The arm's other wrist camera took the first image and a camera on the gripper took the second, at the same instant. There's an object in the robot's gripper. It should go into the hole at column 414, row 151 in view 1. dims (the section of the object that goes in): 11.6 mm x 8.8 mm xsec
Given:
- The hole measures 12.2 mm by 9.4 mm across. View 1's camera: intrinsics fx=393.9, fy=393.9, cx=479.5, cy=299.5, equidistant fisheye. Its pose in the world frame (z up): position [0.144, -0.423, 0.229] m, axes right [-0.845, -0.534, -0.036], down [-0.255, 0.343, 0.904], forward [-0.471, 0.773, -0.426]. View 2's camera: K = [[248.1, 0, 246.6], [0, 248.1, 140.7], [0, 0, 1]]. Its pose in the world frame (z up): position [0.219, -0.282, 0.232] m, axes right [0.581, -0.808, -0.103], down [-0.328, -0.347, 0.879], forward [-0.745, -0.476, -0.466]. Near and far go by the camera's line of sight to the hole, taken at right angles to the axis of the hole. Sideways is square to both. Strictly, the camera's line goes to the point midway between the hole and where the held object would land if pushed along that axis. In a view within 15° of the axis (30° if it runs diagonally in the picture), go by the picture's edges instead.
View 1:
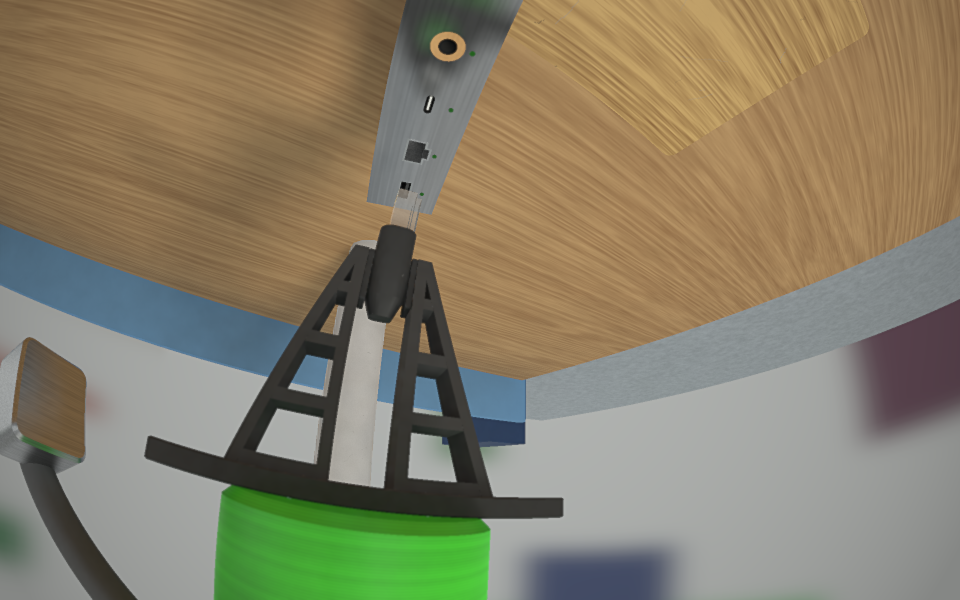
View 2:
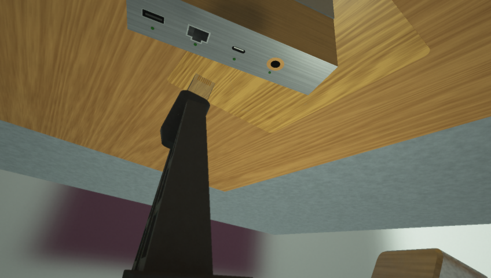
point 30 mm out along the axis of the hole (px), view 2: [187, 70]
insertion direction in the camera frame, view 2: [0.10, -0.88, 0.47]
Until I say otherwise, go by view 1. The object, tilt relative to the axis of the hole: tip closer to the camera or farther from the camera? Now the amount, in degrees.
9° closer
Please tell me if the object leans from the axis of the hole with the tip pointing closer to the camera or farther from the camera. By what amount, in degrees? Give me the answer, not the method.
9° closer
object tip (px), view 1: [405, 198]
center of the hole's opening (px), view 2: [198, 34]
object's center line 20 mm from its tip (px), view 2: [191, 107]
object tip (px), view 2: [204, 81]
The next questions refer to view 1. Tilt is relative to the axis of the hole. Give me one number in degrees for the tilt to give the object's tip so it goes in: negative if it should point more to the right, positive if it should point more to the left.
+3°
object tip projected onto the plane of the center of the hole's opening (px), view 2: [214, 39]
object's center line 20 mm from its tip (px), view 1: [394, 248]
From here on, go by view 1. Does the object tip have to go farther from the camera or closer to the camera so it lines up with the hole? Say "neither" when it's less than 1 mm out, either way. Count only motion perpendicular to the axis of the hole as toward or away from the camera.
farther
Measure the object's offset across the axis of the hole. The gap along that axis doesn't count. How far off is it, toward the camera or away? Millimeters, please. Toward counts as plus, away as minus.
+10.2 mm
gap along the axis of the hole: 34.3 mm
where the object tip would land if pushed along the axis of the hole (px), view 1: [418, 134]
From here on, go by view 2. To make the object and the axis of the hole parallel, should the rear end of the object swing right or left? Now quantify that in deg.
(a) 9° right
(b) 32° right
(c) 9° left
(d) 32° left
a
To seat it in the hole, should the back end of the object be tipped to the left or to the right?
right
